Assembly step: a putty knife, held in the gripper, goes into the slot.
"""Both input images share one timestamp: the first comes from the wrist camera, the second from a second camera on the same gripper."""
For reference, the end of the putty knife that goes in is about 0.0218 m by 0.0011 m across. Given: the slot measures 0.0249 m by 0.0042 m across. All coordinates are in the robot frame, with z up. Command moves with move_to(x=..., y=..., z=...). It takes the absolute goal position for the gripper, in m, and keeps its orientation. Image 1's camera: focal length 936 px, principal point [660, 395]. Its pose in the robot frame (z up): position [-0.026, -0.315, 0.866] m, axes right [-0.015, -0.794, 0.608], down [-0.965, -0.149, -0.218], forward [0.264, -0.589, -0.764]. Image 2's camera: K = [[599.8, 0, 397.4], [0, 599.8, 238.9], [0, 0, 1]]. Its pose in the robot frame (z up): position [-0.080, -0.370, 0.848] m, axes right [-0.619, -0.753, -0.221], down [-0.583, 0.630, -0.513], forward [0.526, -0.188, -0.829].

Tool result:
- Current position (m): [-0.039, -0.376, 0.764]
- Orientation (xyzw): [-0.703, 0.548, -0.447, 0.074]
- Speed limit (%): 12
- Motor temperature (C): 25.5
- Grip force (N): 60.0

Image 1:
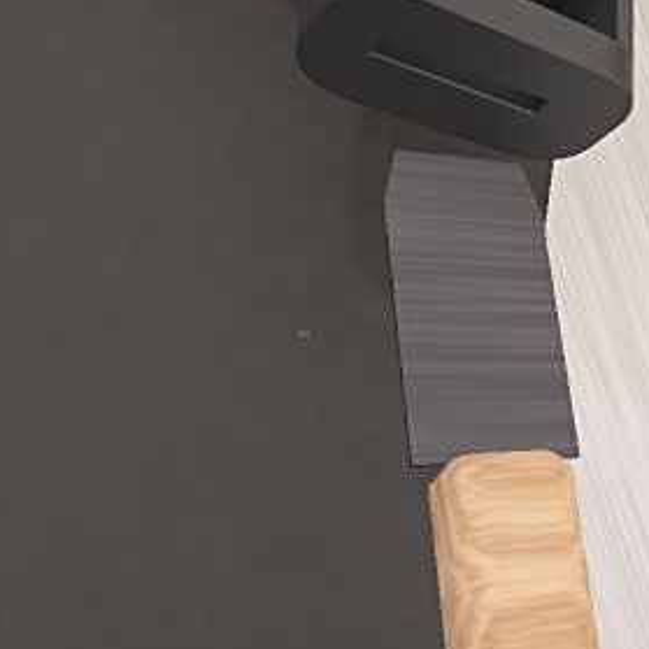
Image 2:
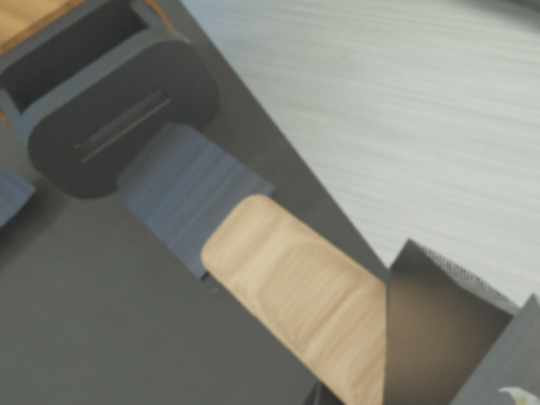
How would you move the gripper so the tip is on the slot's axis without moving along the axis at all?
move_to(x=-0.039, y=-0.376, z=0.764)
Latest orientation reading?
[-0.703, 0.548, -0.447, 0.074]
